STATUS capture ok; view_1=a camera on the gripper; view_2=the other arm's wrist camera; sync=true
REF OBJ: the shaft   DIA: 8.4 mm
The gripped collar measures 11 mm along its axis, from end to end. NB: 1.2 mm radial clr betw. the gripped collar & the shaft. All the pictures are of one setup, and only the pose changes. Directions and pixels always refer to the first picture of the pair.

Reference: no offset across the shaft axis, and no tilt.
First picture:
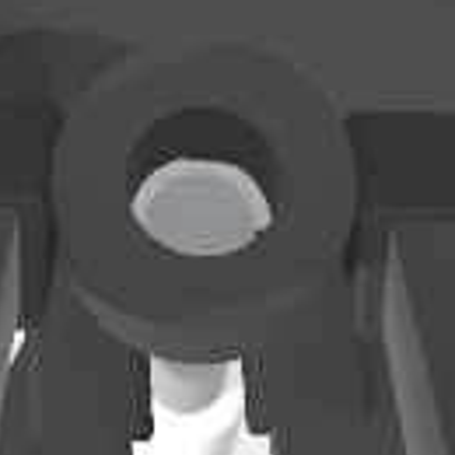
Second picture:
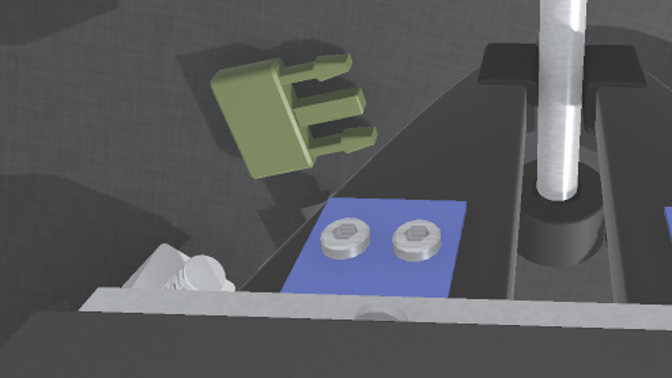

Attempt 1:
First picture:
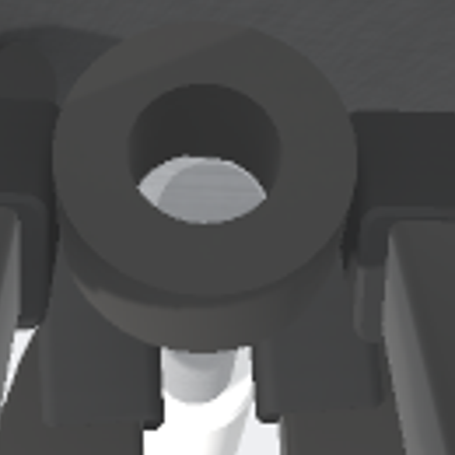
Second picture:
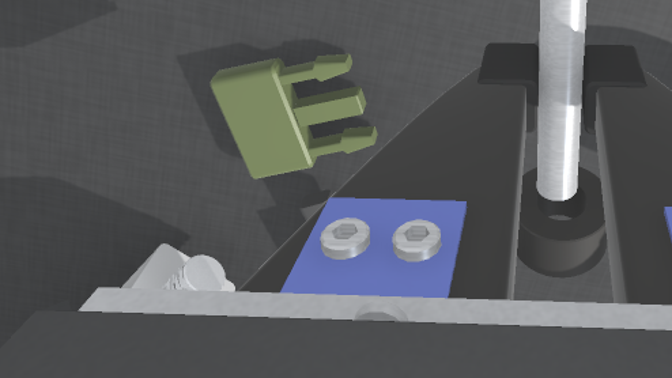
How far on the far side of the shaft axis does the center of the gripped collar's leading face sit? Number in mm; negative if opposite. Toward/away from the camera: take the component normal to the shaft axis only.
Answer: -1
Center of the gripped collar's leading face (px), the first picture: [200, 219]

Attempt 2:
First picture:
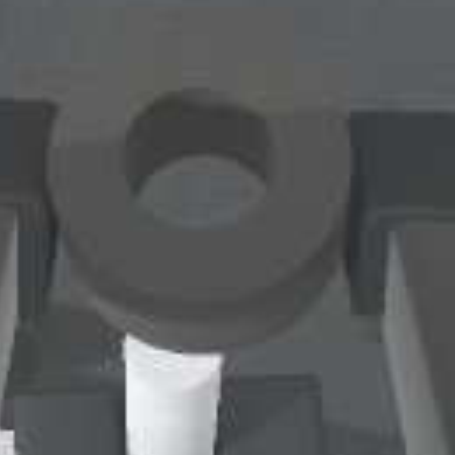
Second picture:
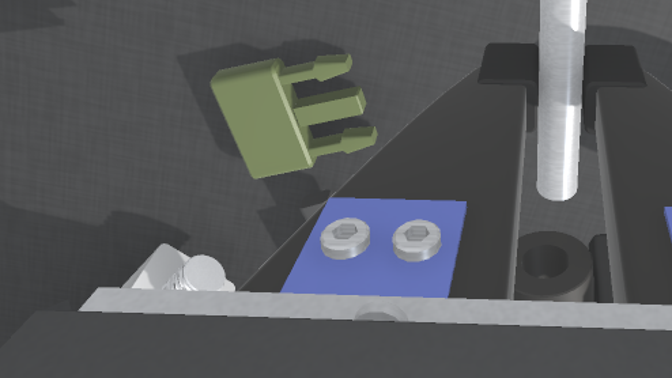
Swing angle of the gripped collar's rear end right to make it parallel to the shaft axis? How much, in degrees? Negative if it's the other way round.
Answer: +3.2
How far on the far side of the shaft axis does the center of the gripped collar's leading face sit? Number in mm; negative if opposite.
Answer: +1
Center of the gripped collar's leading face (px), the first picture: [203, 220]

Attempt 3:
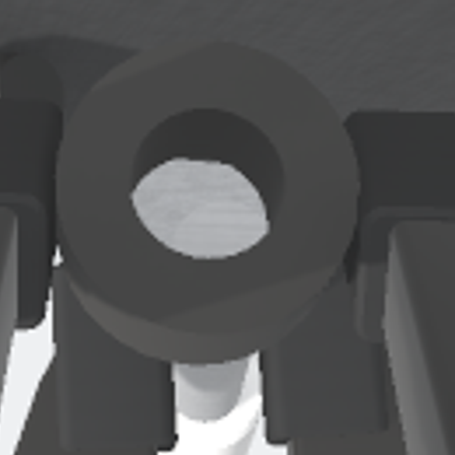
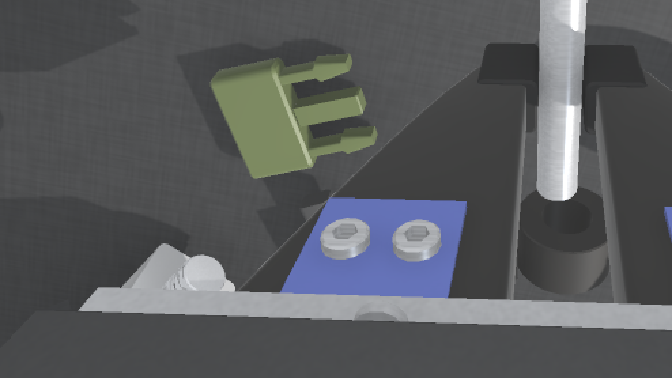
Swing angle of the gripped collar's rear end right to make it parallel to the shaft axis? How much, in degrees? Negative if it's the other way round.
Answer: -2.7
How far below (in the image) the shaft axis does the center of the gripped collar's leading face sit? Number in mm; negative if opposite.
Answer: 0
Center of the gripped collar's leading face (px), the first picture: [196, 225]

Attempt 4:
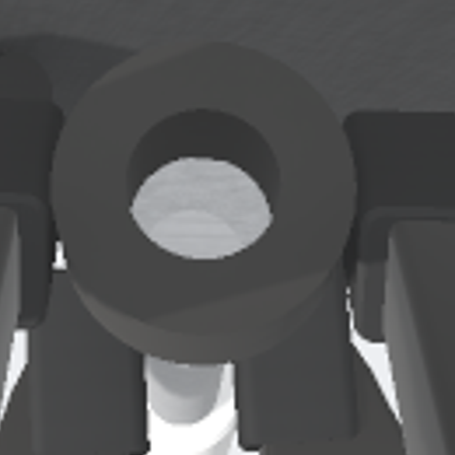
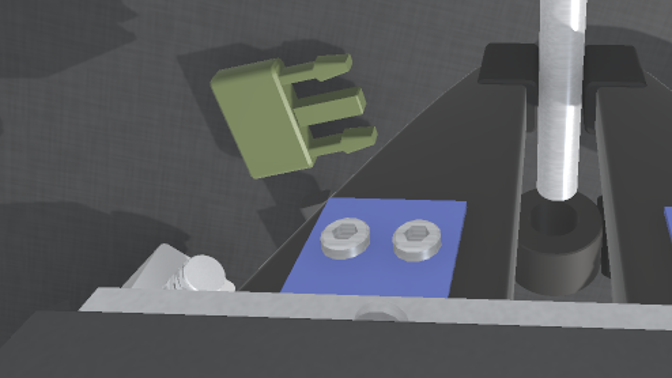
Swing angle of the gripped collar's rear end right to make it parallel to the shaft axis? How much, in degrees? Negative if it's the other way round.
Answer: +0.4
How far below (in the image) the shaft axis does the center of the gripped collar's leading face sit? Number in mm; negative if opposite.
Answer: -1
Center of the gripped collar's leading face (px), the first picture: [200, 225]

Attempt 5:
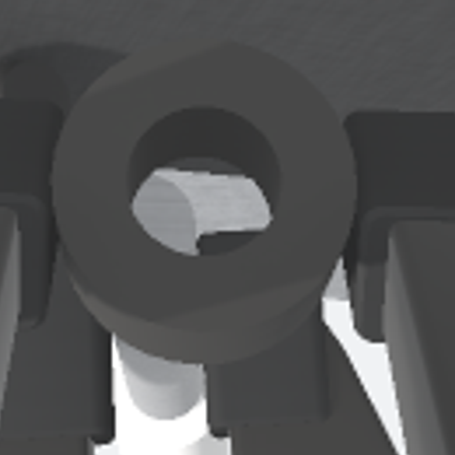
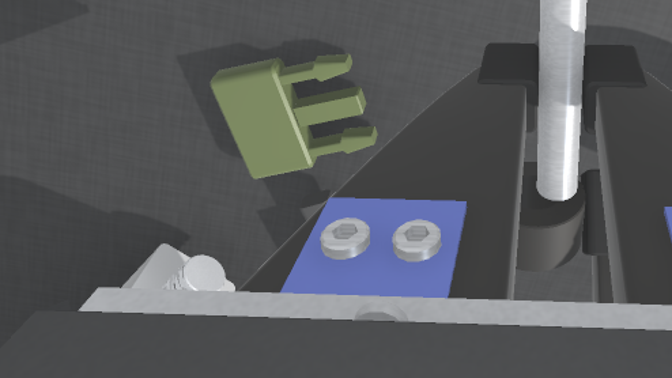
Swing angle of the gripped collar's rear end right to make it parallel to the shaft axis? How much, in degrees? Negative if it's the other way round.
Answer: -2.1
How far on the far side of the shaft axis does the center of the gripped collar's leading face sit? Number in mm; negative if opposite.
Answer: -1
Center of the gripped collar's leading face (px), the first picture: [199, 224]
